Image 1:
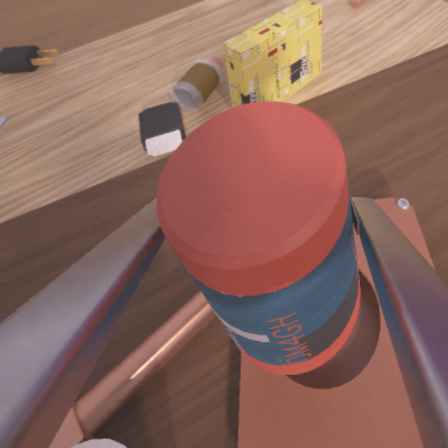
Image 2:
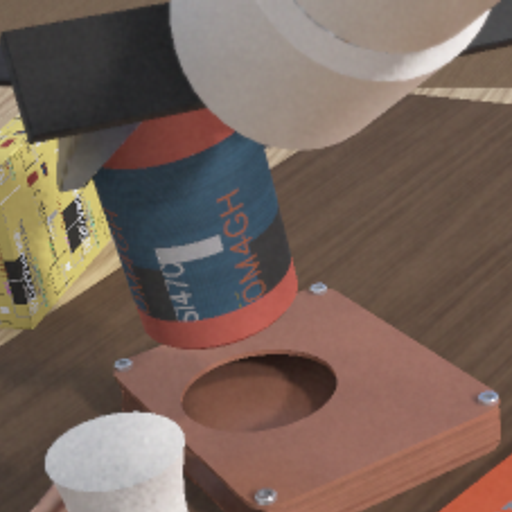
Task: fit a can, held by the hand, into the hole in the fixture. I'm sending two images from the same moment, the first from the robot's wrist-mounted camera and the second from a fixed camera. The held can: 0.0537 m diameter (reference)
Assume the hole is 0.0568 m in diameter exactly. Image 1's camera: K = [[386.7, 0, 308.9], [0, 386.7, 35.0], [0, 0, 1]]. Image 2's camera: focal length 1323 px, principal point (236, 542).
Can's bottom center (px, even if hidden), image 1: (293, 290)
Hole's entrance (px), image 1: (320, 311)
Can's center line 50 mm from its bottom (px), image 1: (270, 223)
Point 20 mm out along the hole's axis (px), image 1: (320, 291)
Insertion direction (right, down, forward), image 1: [0.01, 0.83, 0.55]
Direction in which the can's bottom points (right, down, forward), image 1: [0.13, 0.81, 0.57]
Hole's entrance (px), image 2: (258, 388)
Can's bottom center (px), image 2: (220, 306)
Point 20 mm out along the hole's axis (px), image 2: (250, 339)
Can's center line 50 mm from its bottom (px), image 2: (180, 170)
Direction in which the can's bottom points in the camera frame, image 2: [0.24, 0.73, 0.64]
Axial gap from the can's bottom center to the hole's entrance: 40 mm
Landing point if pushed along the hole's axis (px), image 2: (238, 408)
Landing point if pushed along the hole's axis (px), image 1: (296, 331)
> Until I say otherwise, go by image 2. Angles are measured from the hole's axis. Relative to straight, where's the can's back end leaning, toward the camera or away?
It's leaning toward the camera.
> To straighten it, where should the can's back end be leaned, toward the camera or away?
It should be leaned away from the camera.
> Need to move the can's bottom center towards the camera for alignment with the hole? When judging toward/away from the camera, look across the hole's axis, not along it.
No
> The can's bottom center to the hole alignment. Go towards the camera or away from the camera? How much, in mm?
Away, 11 mm
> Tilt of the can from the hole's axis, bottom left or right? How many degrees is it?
Right, 6°
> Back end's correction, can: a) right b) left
a
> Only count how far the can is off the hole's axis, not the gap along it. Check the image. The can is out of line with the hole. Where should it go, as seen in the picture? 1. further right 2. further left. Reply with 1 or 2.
1
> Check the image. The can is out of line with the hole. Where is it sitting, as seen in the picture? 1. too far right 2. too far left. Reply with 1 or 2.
2
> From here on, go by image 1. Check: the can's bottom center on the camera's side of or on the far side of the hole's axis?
Camera's side
